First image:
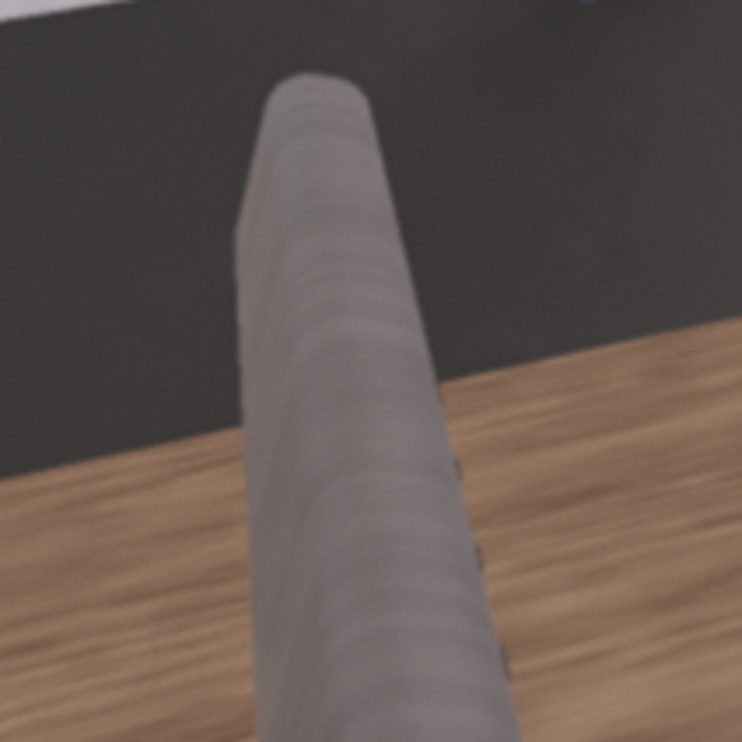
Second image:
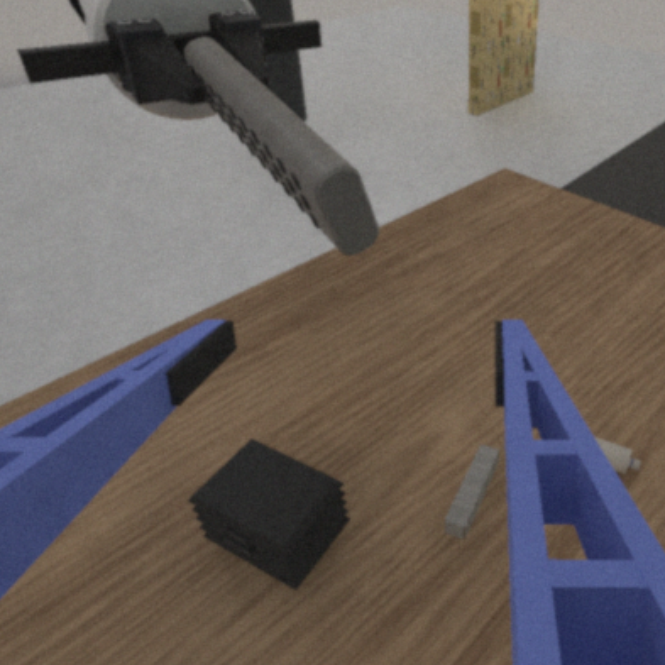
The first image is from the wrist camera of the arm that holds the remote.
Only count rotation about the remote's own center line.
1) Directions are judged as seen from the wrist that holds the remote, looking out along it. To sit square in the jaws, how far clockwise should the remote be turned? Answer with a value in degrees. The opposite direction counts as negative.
-16

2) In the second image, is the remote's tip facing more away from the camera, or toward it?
toward
